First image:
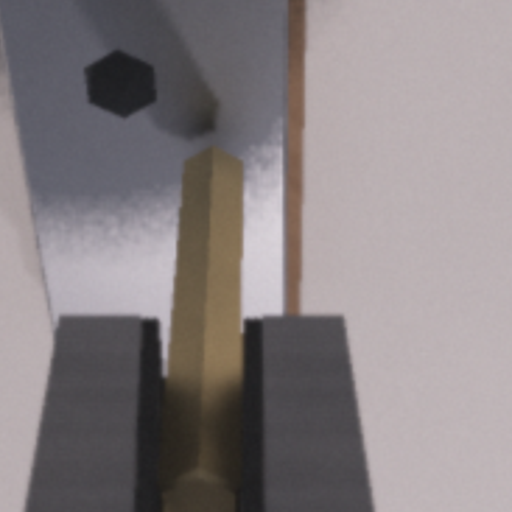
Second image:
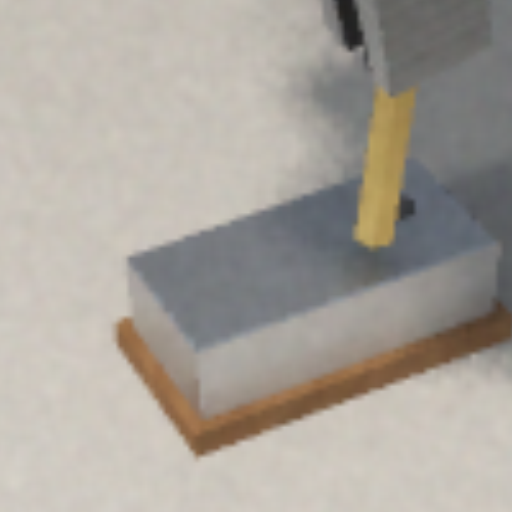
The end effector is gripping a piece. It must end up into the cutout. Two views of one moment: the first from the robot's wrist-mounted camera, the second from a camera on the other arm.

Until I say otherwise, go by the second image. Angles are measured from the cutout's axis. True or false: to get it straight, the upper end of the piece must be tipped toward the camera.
True
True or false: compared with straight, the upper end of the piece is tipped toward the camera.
False
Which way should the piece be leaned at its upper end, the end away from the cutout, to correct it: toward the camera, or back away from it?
Toward the camera
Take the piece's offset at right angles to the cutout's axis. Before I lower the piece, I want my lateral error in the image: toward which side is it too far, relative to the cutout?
The left.
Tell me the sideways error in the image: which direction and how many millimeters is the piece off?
Left, 3 mm
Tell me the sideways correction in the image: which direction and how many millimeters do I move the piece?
Right, 3 mm
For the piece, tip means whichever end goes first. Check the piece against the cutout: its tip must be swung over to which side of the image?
Right
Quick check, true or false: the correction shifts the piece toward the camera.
False
